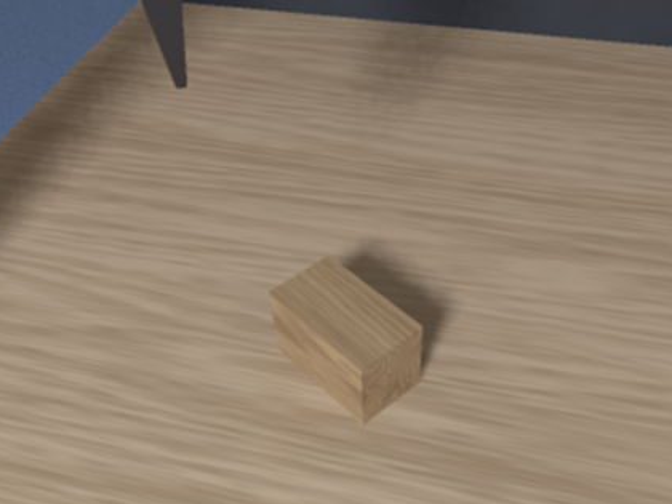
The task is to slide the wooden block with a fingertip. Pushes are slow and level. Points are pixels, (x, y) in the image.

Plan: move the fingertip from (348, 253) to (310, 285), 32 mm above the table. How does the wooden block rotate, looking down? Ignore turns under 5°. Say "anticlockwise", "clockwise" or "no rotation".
anticlockwise
